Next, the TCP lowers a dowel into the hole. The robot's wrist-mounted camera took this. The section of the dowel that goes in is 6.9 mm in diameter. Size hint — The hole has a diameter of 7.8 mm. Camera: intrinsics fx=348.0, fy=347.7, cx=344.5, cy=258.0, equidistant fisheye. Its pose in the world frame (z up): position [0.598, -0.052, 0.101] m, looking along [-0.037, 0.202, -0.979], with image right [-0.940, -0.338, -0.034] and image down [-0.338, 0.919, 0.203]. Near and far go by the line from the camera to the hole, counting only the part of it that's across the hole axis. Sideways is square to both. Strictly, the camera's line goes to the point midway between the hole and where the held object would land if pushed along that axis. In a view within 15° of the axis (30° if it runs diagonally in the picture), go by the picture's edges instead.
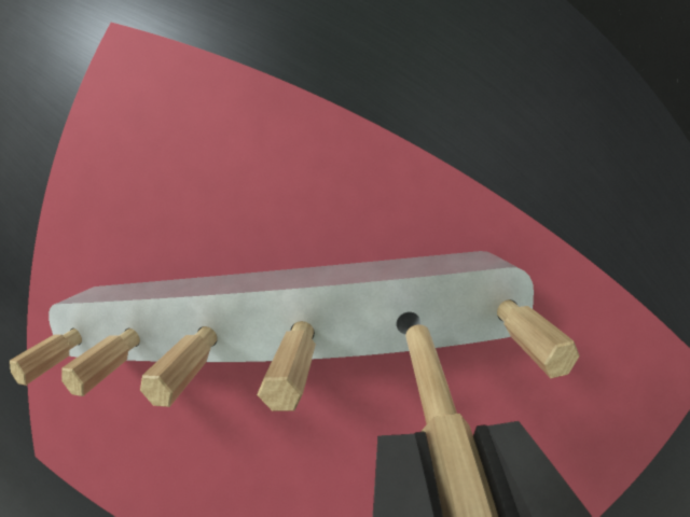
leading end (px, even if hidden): [417, 333]
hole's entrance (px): [408, 323]
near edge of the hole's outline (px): [404, 312]
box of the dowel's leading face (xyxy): [407, 325, 427, 342]
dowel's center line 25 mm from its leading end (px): [435, 395]
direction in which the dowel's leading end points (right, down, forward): [0.01, -0.38, 0.92]
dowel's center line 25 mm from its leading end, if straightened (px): [435, 379]
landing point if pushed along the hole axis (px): [412, 320]
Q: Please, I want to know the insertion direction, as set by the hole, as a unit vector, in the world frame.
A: [0.00, 0.00, -1.00]
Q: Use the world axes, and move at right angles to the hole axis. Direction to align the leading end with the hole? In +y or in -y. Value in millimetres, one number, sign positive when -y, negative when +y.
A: -1.3
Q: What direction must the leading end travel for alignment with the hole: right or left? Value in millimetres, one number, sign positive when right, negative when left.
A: -1.4
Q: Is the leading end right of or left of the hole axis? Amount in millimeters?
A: right, 1.4 mm
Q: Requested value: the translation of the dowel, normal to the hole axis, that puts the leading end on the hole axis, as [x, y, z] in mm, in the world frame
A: [0.8, 1.3, 0.0]
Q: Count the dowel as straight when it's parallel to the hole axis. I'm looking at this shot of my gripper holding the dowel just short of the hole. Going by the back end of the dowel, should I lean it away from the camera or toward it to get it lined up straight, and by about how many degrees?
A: Toward the camera, 11°
